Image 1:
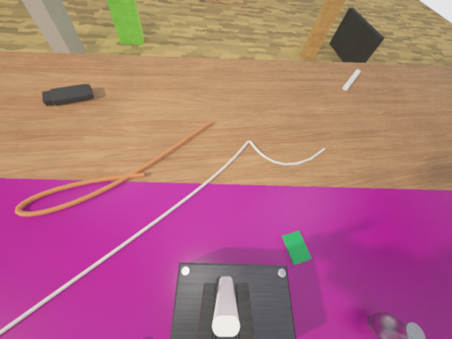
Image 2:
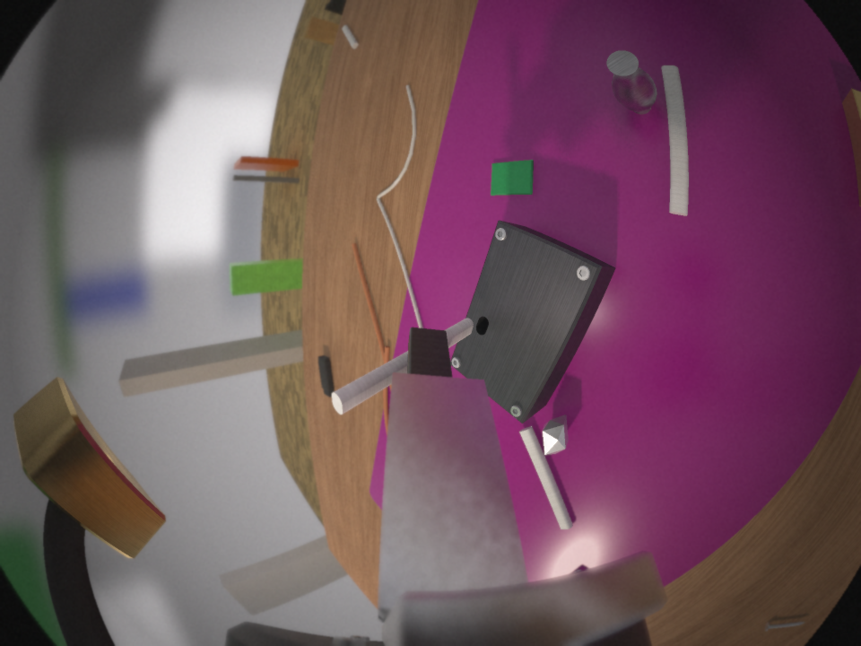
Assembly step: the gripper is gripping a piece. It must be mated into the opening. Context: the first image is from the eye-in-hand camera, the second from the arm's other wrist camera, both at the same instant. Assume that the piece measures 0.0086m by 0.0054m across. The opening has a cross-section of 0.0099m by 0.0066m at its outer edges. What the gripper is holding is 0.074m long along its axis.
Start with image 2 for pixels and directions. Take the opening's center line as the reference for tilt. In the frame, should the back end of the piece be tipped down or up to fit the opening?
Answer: up

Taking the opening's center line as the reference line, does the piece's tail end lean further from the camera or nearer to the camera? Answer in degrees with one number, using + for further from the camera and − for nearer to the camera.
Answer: -2

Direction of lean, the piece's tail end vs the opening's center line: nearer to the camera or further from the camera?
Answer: Nearer
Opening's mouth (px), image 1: [222, 282]
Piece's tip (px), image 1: [225, 280]
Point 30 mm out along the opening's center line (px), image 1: [228, 282]
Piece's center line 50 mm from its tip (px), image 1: [225, 303]
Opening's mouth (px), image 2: [482, 325]
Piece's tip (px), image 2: [467, 326]
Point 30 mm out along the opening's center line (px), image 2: [439, 335]
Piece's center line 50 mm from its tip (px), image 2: [390, 372]
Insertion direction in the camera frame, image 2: [0.72, -0.14, 0.68]
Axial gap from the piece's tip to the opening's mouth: 0.0110 m
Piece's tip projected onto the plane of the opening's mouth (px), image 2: [481, 323]
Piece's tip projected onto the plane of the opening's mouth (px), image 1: [223, 280]

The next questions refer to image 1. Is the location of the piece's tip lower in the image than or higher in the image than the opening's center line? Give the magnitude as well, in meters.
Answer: Higher, 0.0007 m

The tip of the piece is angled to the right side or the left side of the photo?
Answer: It is angled to the right side.

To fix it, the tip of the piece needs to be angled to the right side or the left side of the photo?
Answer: It needs to be angled to the left side.
